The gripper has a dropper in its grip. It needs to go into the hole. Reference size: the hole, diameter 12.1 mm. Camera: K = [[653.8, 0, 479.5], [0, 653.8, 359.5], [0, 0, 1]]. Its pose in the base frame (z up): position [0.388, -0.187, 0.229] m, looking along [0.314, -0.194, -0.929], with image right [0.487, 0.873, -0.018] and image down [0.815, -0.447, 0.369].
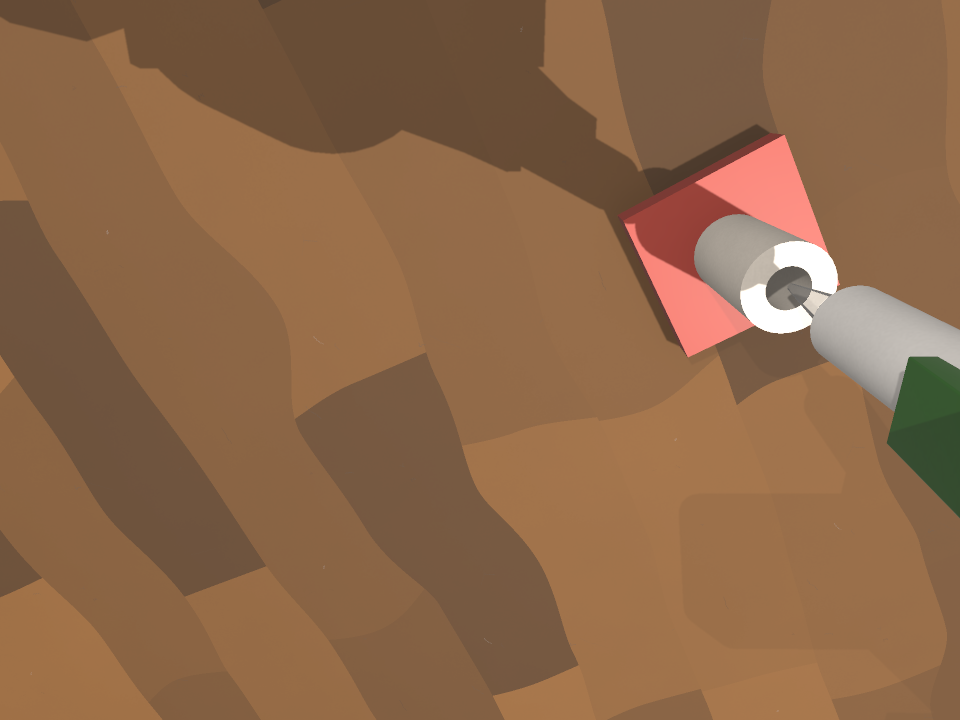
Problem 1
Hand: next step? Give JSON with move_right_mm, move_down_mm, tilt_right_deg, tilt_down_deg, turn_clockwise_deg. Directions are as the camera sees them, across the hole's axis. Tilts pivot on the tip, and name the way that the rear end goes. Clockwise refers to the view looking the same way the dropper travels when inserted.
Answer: {"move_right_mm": -0.6, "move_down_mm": 0.4, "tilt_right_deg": 0, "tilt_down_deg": 0, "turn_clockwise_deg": 0}
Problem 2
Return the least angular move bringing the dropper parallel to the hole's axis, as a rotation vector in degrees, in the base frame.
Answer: [0, 0, 0]
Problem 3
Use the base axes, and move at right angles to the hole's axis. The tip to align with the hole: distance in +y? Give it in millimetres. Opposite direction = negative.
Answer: -0.7
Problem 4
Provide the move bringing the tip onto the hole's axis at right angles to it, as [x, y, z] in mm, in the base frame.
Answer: [0.0, -0.7, 0.0]
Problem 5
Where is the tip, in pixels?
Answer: [791, 287]
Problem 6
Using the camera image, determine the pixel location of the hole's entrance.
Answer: [788, 288]
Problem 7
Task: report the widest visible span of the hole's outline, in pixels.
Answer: 49
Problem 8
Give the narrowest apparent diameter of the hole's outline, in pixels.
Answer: 41
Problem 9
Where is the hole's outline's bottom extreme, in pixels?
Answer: [784, 310]
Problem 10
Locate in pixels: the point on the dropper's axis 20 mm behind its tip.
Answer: [827, 309]
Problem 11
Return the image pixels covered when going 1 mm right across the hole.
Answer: 3.8
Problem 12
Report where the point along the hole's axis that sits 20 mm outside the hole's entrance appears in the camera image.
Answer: [824, 311]
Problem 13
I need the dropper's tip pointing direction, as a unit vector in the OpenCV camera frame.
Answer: [0.02, -0.37, 0.93]
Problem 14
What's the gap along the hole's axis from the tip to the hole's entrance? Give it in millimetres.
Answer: 0.1 mm
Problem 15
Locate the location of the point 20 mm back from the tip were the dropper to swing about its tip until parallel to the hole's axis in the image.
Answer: [827, 309]
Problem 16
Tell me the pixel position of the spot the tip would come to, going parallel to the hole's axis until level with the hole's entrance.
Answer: [791, 287]
